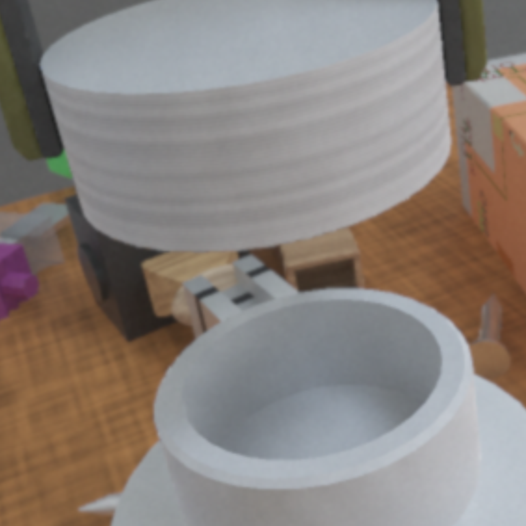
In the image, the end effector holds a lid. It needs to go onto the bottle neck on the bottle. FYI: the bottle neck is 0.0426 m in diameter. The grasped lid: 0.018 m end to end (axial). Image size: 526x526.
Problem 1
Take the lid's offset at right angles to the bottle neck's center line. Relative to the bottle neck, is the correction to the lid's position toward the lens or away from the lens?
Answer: Toward the lens
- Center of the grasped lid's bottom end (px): (267, 162)
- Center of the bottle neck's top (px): (312, 370)
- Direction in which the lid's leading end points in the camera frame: [0.12, 0.89, 0.44]
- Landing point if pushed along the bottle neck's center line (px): (302, 343)
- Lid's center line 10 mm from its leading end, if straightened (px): (253, 87)
